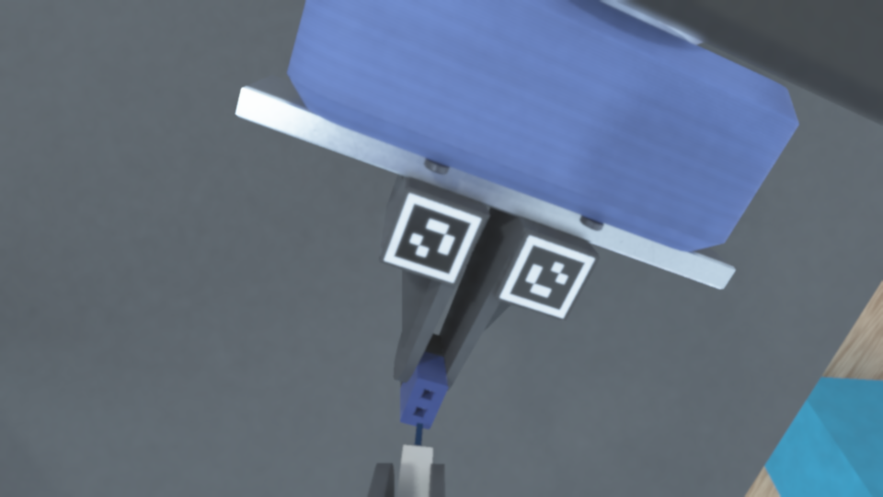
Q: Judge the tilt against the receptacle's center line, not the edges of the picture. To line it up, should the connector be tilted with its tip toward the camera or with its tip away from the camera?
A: Tilt it 5.1° with its tip toward the camera.
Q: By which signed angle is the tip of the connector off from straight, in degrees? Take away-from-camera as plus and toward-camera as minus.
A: +5.1°
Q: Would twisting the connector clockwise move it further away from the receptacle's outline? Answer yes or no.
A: No
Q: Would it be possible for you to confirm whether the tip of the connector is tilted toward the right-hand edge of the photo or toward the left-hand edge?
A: It is tilted toward the right-hand edge.
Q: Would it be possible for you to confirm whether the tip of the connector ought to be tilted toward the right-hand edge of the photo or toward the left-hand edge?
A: It ought to be tilted toward the left-hand edge.
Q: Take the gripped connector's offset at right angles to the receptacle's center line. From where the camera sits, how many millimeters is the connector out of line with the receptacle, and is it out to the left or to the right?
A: 1.6 mm, to the left
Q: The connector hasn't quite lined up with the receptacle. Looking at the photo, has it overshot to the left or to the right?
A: It has overshot to the left.
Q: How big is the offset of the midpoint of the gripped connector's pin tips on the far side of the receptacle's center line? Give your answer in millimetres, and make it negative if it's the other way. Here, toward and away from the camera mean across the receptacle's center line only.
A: 6.1
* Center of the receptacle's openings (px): (423, 404)
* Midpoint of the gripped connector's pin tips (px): (418, 435)
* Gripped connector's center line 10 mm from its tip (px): (415, 464)
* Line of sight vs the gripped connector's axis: 34.8°
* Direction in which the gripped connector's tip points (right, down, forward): [0.00, -0.27, 0.96]
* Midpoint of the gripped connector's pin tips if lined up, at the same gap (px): (424, 413)
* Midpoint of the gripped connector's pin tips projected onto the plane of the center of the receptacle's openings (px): (418, 426)
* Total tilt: 6.8°
